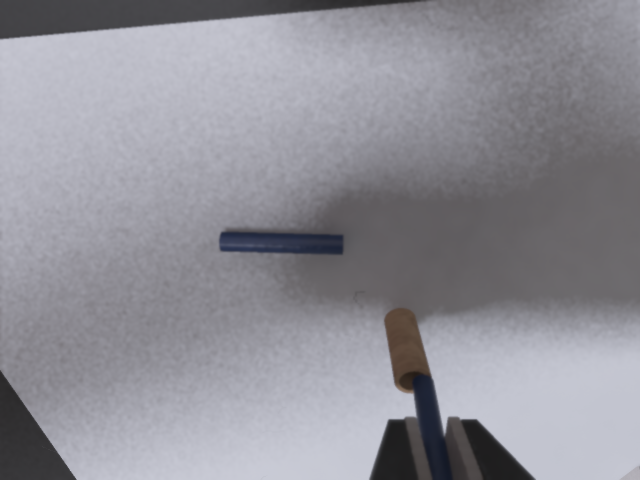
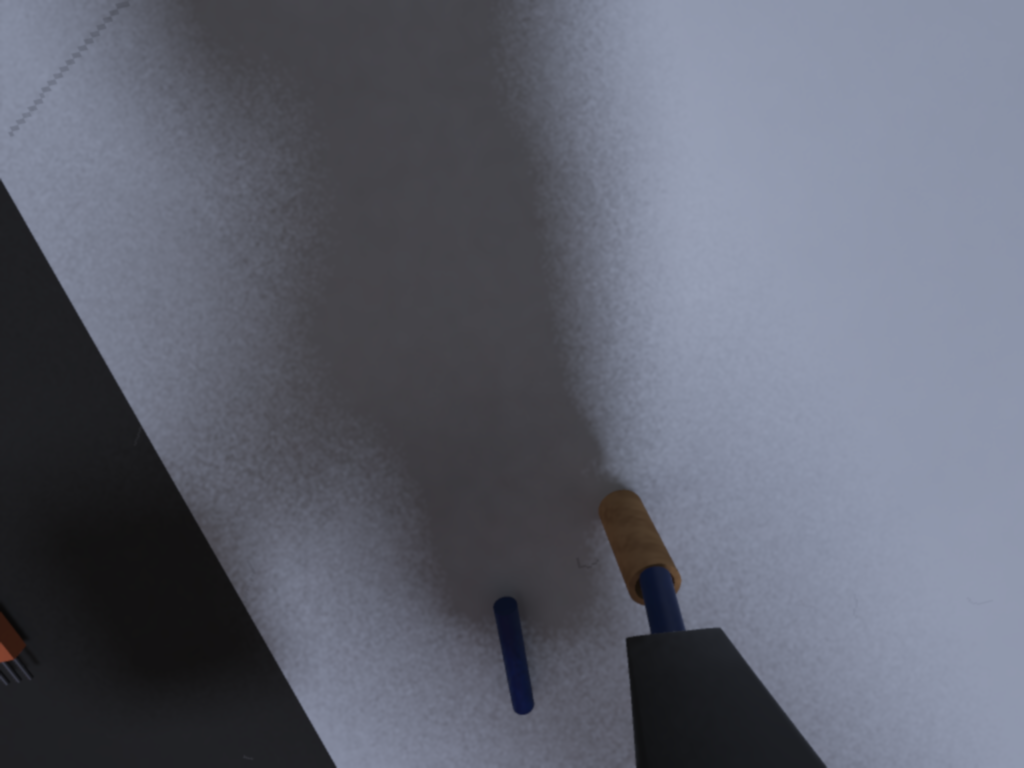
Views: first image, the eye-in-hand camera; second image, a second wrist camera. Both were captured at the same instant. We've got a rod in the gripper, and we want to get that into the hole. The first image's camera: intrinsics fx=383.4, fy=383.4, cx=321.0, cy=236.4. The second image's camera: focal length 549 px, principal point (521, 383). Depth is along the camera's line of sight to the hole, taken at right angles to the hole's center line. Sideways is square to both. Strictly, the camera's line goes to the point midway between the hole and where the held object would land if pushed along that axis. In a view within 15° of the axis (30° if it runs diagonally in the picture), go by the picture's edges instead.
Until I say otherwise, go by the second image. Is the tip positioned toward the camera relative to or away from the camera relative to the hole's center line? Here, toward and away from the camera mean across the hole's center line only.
Toward
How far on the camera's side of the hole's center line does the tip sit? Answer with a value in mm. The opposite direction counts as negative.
2.3
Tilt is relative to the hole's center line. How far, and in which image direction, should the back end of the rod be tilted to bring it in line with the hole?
9° to the right
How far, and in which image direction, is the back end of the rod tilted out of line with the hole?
9° to the left
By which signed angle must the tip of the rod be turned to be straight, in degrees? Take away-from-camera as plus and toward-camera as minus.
+3°
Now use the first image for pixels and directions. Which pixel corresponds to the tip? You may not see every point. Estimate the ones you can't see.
(423, 383)
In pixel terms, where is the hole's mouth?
(413, 381)
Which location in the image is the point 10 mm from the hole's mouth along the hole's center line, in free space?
(420, 416)
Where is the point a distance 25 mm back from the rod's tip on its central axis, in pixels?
(437, 474)
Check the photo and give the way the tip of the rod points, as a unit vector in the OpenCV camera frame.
[0.13, -0.37, 0.92]
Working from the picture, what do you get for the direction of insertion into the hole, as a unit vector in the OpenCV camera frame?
[0.03, -0.49, 0.87]
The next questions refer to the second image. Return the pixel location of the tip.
(655, 577)
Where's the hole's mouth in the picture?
(654, 585)
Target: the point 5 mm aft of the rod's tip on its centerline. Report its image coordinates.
(660, 601)
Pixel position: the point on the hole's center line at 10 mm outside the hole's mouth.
(674, 629)
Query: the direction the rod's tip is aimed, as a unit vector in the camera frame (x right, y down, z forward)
[0.02, -0.49, 0.87]
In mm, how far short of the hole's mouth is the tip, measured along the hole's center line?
0.6 mm
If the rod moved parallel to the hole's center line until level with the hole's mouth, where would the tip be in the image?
(653, 575)
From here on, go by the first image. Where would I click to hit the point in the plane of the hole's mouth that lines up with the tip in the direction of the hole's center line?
(422, 381)
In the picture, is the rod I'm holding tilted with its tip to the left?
No
